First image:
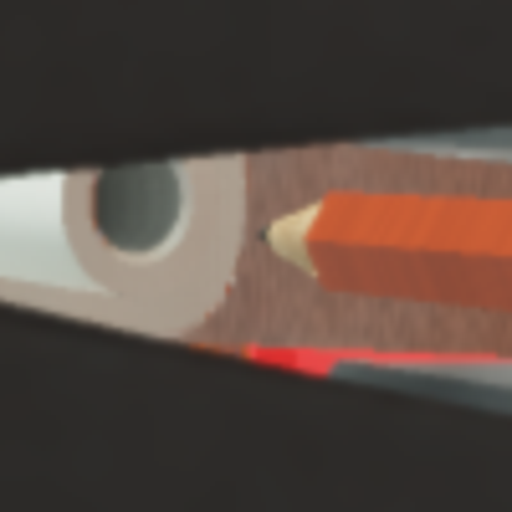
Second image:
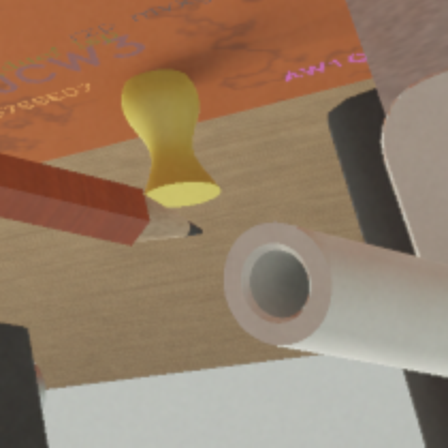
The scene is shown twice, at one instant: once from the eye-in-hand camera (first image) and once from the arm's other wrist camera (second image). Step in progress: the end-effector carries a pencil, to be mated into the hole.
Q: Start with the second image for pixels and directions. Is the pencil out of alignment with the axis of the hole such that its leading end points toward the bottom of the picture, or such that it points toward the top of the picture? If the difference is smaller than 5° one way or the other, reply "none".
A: none

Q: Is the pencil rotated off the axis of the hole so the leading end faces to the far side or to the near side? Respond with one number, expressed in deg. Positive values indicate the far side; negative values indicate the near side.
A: 0

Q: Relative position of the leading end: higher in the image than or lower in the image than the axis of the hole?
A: Higher
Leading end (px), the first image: [261, 235]
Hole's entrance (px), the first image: [141, 200]
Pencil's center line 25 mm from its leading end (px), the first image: [448, 250]
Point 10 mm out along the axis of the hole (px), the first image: [197, 204]
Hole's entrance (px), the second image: [275, 282]
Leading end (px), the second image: [200, 231]
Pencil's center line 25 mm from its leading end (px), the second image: [41, 194]
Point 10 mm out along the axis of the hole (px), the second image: [219, 270]
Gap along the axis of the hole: 14 mm
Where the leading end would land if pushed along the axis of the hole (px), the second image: [279, 250]
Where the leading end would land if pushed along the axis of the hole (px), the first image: [177, 228]

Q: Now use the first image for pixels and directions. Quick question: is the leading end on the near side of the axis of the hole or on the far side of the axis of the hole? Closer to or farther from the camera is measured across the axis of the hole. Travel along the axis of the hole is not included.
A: Far side

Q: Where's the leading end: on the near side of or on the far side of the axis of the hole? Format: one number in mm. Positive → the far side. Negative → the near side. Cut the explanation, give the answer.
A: 4
